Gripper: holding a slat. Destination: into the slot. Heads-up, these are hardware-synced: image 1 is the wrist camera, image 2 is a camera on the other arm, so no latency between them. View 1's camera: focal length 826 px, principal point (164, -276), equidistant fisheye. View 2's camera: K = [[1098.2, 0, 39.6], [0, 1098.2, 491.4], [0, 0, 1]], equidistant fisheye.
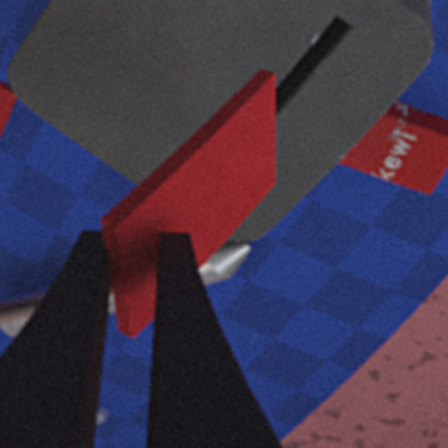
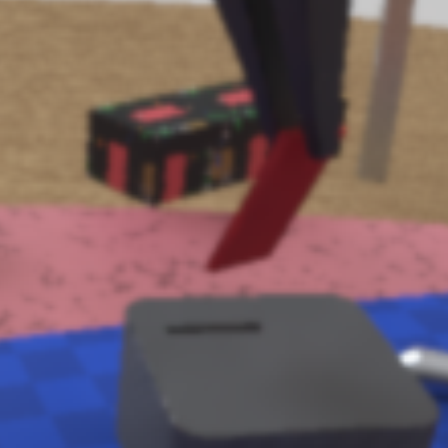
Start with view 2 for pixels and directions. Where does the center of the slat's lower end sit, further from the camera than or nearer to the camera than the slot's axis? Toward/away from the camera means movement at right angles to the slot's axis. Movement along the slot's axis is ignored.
Nearer

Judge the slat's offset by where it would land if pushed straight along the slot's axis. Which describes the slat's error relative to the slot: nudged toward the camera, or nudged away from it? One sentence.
It's nudged toward the camera.

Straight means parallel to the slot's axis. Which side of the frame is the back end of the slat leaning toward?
Right

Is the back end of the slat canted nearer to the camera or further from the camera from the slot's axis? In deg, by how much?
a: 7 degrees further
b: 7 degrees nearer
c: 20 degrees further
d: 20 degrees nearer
b

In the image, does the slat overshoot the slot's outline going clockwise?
No.

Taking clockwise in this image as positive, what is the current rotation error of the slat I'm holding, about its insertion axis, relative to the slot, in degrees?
-33°
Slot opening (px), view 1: (303, 69)
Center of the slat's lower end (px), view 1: (268, 128)
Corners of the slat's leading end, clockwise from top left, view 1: (261, 67), (275, 72), (275, 183), (262, 178)
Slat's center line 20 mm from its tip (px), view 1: (215, 185)
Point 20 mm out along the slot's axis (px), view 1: (291, 114)
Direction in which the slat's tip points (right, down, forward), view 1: [0.58, -0.18, 0.80]
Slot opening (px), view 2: (215, 328)
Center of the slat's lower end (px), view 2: (238, 262)
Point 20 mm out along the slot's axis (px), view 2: (222, 269)
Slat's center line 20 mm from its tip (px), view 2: (268, 211)
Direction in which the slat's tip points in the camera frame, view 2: [-0.34, 0.62, 0.71]
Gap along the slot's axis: 23 mm
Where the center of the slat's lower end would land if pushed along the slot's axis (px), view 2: (229, 331)
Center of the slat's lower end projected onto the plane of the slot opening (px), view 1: (284, 75)
